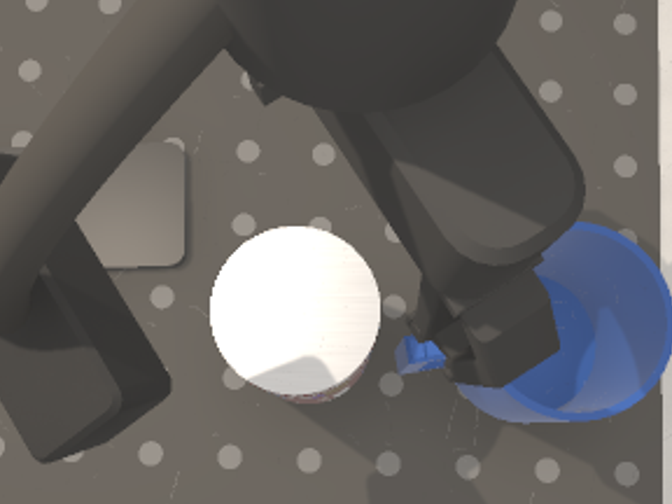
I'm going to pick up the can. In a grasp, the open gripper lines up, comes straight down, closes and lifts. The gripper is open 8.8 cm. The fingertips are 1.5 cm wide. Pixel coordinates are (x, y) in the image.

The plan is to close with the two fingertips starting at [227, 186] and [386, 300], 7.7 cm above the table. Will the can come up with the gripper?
No.
